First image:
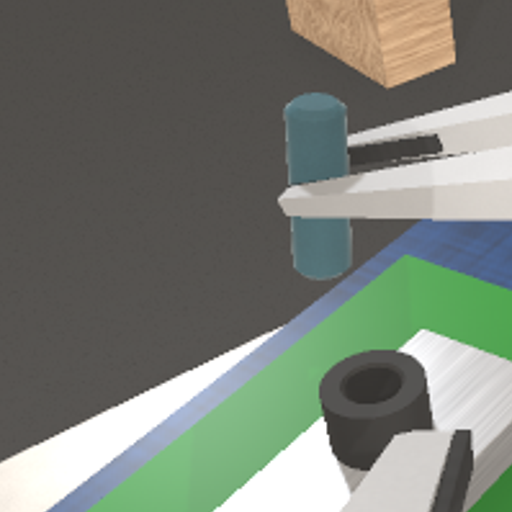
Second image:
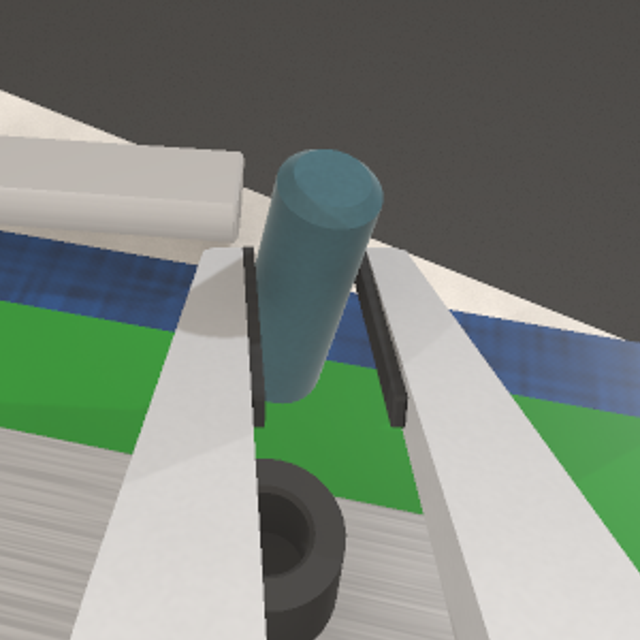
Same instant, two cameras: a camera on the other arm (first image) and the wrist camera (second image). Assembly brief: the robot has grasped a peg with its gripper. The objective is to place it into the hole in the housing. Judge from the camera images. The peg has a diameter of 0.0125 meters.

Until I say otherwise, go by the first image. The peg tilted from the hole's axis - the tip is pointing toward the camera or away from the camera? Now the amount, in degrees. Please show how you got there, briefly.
If it were straight, the peg would be seen about 56° from end-on
It's seen about 60° from end-on
Its upper end leans 60 - 56 = 4° away from the camera, so its tip points toward the camera
Answer: Toward, 4°

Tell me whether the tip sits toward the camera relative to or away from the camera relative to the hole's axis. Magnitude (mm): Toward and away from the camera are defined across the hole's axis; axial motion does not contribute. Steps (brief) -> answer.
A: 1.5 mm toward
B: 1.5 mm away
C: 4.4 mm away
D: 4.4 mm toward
The first image: tip at [322, 269], hole at [372, 382]
The second image: tip at [274, 370], hole at [267, 530]
Let g be the gap along the axis, d the offset away from the first image's camera, and s the offset to the right in the first image
s ≈ -6.1 mm
In the first image it looks 26.7 mm out along the axis: 0.78 g + 0.63 d + 0.01 s = 26.7
In the second image it looks -0.6 mm across the axis (right is positive): 0.76 d + 0.65 s = -0.6
Solving: g = 30.7 mm, d = 4.4 mm
Answer: C

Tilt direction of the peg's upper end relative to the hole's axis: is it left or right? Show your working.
Tip at [322, 269]
30 mm back along its center line: [317, 147]
If it were straight, that would be at [300, 153]
The difference has a component of 18.0 px right
At about 4.9 px/mm, that's 18.0 / 4.9 = 3.7 mm
Its upper end leans asin(3.7 / 30) = 7° that way, so its tip points left
Answer: Right
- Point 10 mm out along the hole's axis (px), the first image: [366, 349]
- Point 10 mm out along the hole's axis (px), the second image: [269, 496]
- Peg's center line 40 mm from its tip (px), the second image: [332, 180]
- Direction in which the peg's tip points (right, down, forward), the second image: [-0.12, 0.73, 0.67]
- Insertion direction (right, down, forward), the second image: [0.00, 0.78, 0.63]
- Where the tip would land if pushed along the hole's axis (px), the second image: [266, 485]
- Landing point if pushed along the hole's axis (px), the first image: [343, 376]

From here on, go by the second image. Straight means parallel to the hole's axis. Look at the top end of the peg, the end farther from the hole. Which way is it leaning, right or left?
Right

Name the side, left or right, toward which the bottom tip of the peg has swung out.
left
